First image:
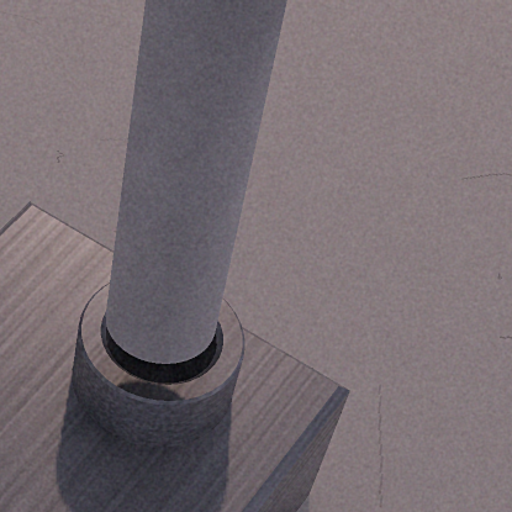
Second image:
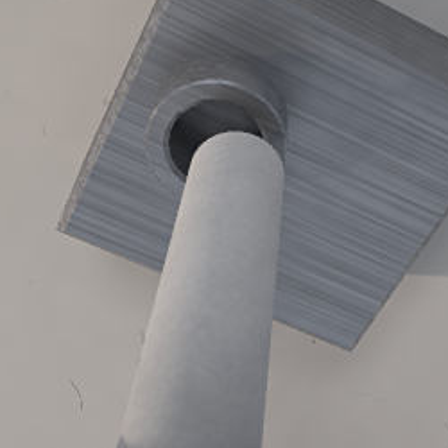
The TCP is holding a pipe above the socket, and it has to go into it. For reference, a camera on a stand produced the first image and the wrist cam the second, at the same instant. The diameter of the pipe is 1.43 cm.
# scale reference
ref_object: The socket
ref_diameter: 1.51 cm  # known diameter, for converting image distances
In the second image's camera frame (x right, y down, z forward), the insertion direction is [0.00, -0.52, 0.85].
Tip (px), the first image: [160, 320]
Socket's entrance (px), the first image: [162, 334]
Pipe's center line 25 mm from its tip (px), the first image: [184, 181]
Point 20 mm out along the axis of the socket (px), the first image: [182, 236]
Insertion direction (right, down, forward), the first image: [-0.06, 0.58, 0.81]
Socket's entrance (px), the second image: [215, 147]
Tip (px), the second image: [237, 174]
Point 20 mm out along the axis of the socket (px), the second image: [206, 211]
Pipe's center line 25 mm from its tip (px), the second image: [221, 268]
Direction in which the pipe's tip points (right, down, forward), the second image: [0.04, -0.54, 0.84]
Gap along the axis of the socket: 7.5 mm
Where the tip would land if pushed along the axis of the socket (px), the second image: [239, 151]
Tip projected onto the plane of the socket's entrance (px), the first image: [153, 355]

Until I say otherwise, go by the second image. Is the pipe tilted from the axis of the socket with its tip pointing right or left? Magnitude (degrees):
2.0° right

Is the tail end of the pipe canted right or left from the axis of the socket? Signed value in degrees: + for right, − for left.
-2.0

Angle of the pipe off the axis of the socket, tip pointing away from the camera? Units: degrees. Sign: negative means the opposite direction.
-1.5

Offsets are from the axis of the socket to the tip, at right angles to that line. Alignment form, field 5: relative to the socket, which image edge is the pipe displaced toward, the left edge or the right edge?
Right edge

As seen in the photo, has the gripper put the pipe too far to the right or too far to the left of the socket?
It has put it too far to the right.

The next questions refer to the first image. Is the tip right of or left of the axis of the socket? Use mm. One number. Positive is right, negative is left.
-0.5

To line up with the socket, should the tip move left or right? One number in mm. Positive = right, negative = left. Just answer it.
0.5

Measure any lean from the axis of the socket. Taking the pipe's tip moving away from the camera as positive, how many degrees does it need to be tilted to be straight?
2.1°
